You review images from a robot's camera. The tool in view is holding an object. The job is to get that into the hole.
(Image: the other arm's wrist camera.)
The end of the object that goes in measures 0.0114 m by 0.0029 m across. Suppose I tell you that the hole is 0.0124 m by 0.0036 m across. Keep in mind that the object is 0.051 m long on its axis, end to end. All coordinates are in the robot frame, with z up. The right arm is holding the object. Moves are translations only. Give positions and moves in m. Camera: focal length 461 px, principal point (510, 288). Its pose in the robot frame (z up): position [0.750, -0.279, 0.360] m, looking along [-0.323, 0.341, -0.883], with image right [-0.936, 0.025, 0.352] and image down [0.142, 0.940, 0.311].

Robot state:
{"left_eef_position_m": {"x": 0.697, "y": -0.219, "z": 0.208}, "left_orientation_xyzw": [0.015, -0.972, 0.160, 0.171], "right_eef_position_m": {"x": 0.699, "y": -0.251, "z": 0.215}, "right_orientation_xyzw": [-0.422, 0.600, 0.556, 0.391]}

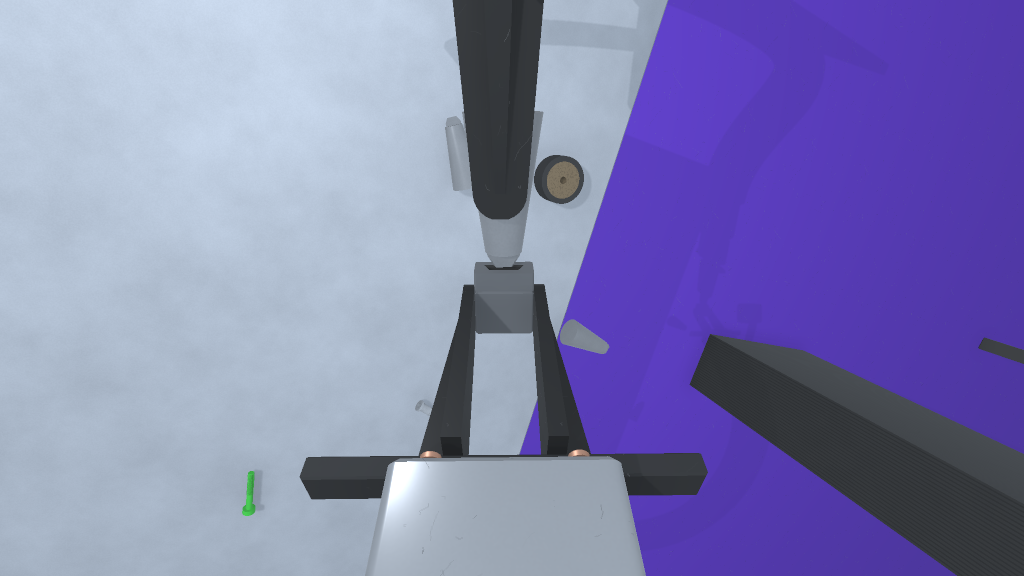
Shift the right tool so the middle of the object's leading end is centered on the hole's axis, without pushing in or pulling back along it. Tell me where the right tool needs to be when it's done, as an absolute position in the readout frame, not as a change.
{"x": 0.699, "y": -0.251, "z": 0.215}
